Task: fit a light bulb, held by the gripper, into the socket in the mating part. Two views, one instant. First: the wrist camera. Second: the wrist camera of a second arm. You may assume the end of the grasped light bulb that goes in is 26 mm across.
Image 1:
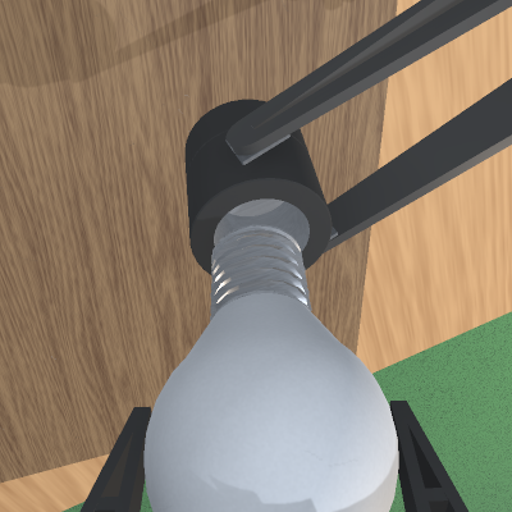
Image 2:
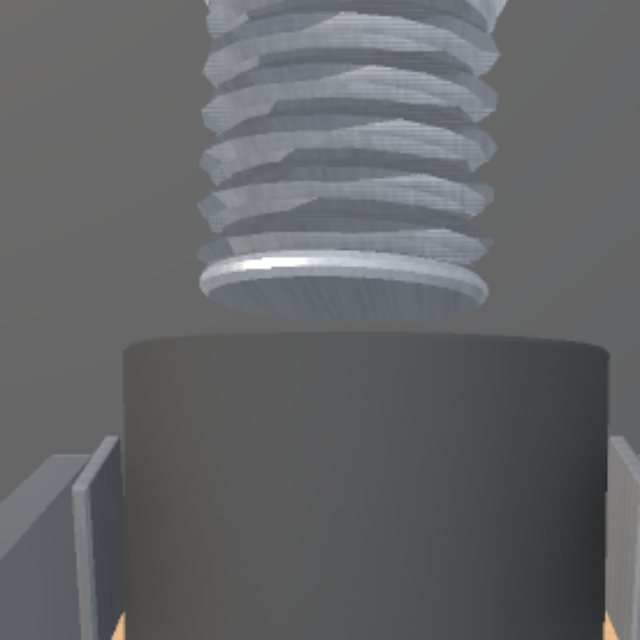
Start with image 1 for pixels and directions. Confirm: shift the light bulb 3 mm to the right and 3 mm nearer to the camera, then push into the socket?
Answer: Not yet. Swing the light bulb's rear end 4 degrees to the right, pivoting on its leading end. Then make that move, and guide it straight in.
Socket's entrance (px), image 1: (262, 237)
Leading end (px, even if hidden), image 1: (256, 256)
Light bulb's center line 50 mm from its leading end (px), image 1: (269, 417)
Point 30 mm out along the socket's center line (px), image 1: (278, 317)
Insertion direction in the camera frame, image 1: [-0.16, -0.60, 0.79]
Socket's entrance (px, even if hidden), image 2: (366, 350)
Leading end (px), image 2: (343, 301)
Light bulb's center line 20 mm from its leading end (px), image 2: (351, 72)
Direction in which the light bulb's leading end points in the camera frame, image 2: [-0.03, 1.00, 0.00]
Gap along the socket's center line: 4 mm
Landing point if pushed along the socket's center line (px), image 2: (343, 352)
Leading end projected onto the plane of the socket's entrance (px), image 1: (254, 245)

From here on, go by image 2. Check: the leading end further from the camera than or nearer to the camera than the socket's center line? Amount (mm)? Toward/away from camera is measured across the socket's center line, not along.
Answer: Further, 3 mm

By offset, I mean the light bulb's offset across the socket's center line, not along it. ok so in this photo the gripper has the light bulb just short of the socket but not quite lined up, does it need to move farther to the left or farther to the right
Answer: farther to the right
